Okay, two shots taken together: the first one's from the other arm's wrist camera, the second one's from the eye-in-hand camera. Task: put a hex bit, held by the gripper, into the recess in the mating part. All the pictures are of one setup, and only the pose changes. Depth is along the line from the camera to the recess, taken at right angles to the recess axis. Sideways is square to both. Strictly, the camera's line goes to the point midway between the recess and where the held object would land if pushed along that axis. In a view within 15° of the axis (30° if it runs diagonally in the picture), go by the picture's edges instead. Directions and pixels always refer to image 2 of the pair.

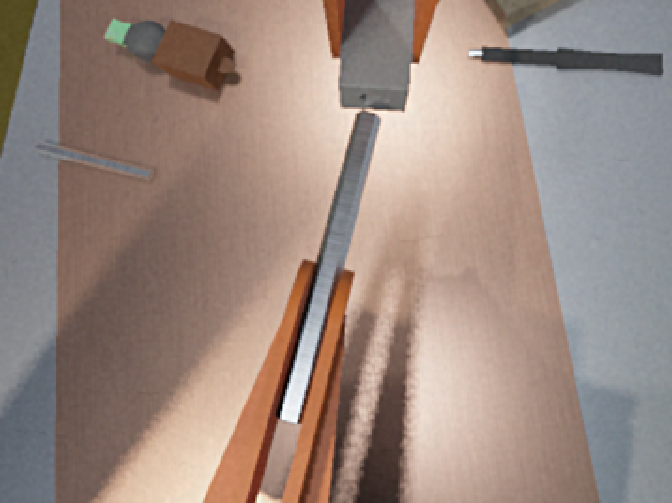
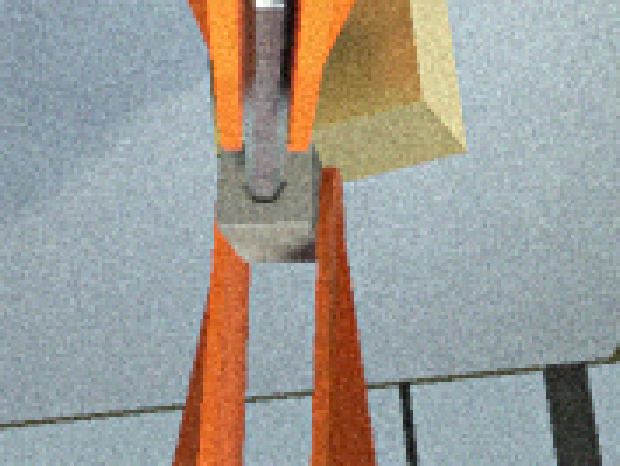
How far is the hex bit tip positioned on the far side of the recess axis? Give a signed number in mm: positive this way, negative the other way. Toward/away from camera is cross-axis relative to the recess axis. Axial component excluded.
-1.2

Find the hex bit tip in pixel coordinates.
(263, 182)

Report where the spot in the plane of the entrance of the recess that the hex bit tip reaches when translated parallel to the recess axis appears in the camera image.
(267, 189)

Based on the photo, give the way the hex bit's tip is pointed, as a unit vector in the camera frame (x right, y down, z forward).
[-0.03, 0.26, 0.96]

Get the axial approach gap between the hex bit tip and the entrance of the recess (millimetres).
3.6

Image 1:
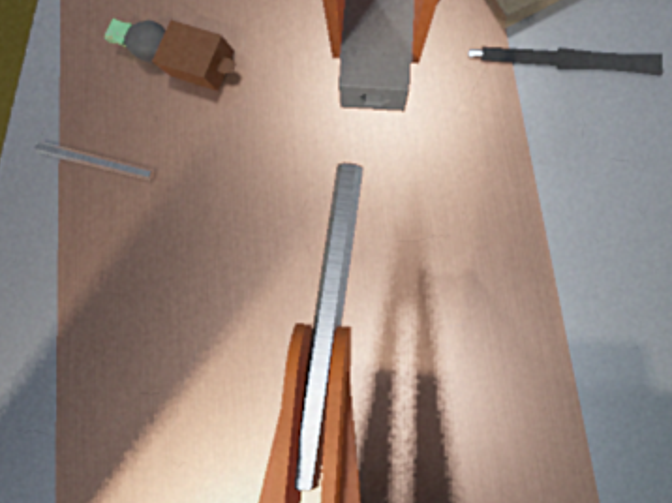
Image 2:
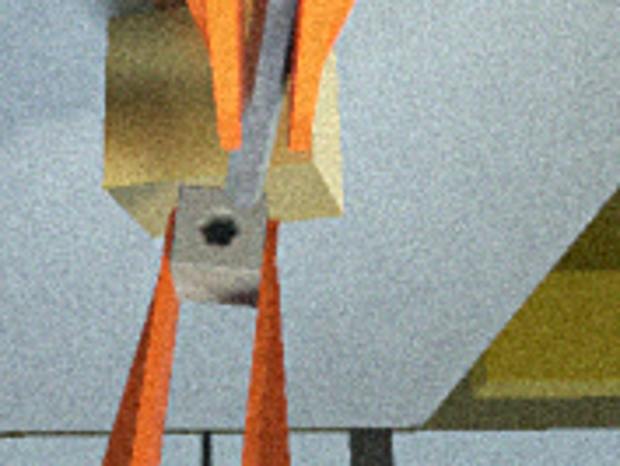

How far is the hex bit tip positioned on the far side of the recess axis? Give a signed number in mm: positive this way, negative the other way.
0.6

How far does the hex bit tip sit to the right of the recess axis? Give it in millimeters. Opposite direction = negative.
3.9

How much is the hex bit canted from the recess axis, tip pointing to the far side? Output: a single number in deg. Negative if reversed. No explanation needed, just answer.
-3

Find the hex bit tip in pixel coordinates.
(242, 194)

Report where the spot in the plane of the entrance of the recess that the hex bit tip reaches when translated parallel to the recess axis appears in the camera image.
(243, 222)

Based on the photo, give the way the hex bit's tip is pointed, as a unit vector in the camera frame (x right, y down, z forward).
[-0.11, 0.32, 0.94]

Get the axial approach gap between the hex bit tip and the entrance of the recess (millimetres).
14.0

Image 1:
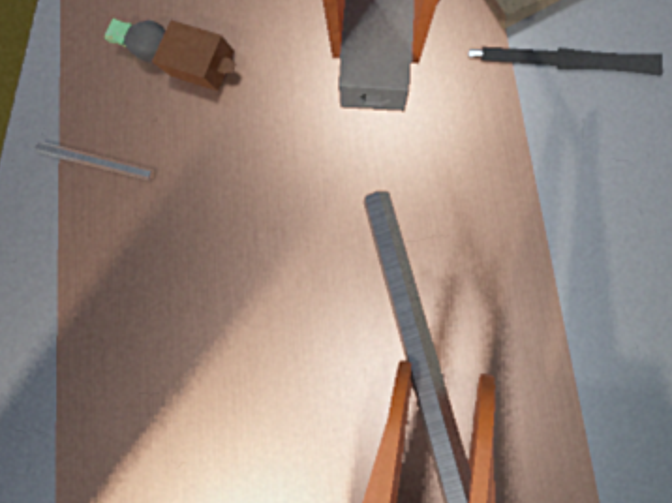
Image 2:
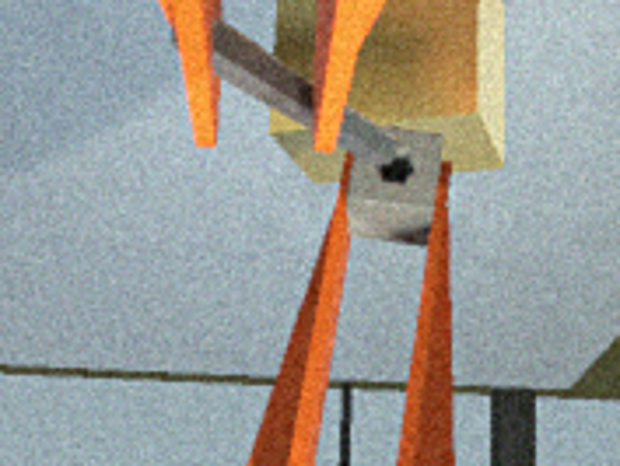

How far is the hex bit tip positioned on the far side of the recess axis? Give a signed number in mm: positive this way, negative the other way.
-4.6

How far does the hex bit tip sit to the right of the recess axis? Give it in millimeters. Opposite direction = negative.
-2.2

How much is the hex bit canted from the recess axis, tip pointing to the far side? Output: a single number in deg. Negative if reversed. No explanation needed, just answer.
7

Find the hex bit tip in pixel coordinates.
(381, 149)

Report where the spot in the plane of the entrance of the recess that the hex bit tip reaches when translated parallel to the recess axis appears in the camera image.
(381, 192)

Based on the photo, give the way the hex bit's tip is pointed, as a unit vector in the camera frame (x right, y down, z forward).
[0.40, 0.10, 0.91]

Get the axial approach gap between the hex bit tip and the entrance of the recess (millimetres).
21.3

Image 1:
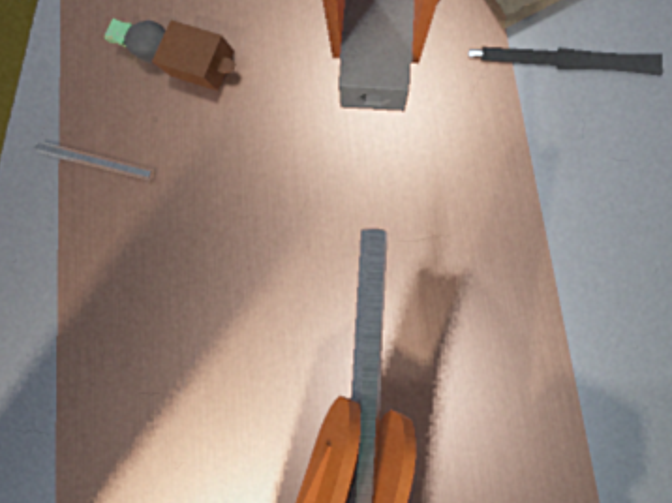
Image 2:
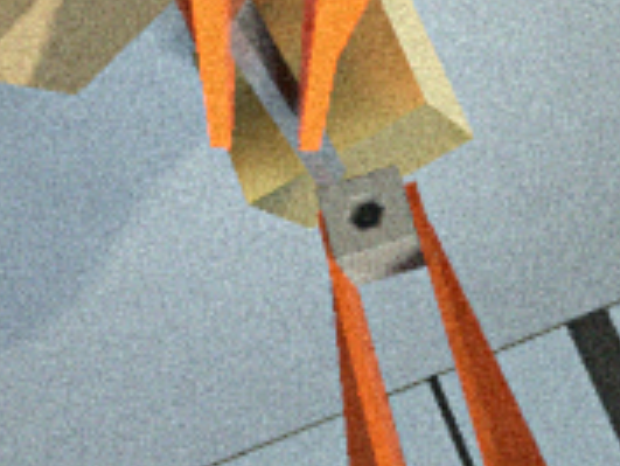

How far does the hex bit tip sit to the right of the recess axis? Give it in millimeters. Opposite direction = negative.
-1.8

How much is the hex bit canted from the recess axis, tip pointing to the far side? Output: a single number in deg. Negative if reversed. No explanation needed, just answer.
-1

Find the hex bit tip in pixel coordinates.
(328, 170)

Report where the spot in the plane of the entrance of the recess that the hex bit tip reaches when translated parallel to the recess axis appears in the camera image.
(354, 214)

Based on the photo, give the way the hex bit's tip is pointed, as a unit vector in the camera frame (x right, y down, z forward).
[0.21, 0.20, 0.96]

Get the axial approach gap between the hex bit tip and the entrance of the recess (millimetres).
27.1

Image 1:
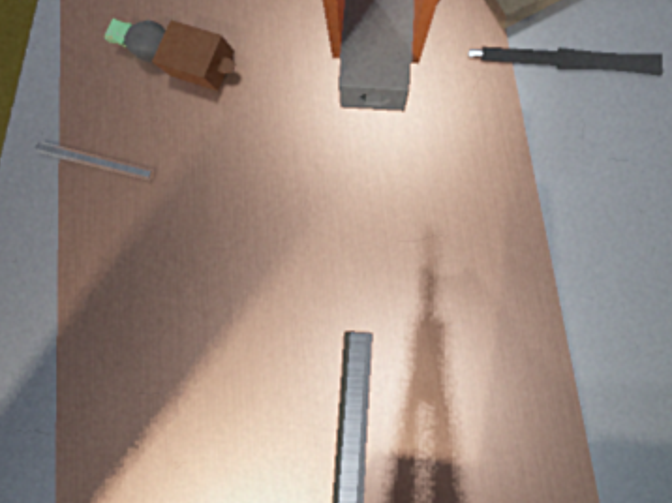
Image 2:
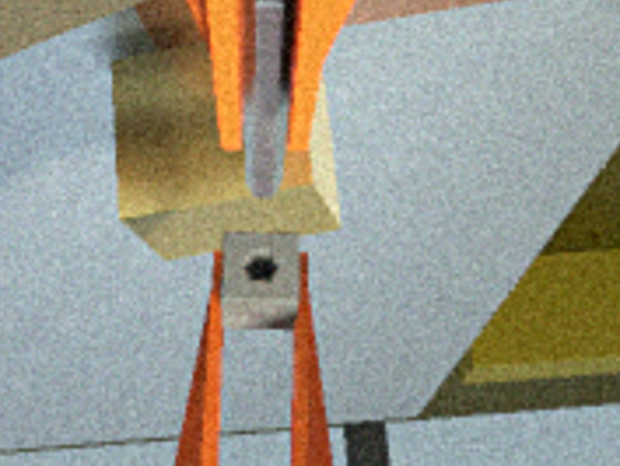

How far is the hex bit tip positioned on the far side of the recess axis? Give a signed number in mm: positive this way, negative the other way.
0.0

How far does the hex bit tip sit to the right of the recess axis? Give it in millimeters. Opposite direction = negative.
0.0

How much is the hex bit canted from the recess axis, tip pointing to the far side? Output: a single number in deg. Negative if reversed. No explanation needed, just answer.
0

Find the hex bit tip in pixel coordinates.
(263, 182)

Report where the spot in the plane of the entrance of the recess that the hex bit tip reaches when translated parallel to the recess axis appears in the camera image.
(260, 266)

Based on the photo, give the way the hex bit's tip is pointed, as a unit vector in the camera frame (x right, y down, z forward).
[-0.03, 0.26, 0.96]

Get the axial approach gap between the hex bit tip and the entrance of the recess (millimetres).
46.0

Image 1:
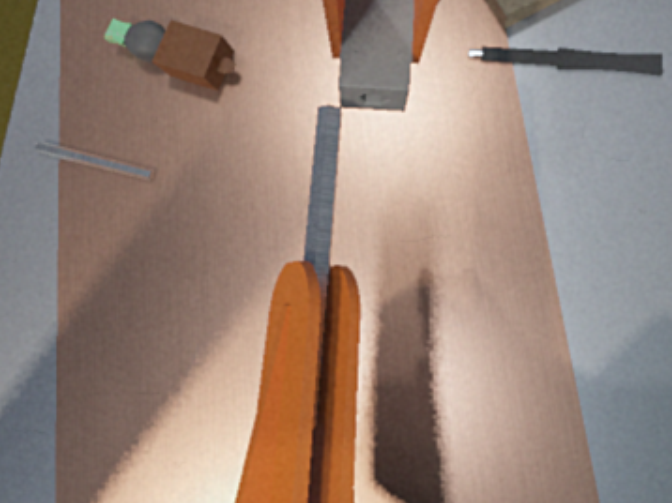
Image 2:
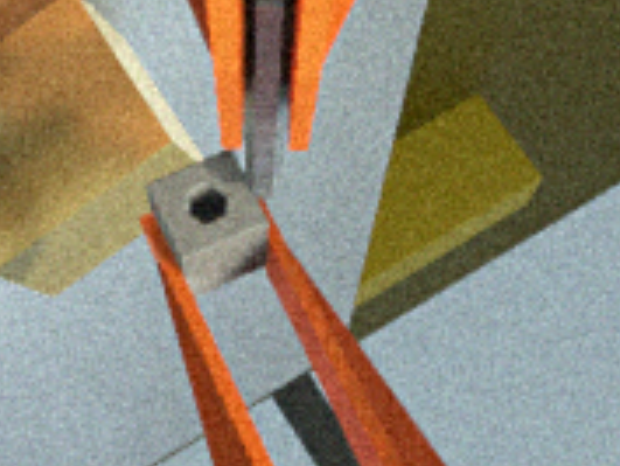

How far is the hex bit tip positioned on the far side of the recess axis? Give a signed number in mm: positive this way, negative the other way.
1.8

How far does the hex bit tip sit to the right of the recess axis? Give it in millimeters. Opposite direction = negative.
8.7

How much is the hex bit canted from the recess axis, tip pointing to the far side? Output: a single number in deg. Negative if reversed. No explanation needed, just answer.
0

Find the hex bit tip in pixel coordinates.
(263, 182)

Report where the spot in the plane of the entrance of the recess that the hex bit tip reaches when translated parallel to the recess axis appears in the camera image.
(263, 189)

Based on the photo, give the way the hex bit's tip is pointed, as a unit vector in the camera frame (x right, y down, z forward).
[-0.03, 0.26, 0.96]

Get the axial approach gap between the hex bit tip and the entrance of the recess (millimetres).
3.1
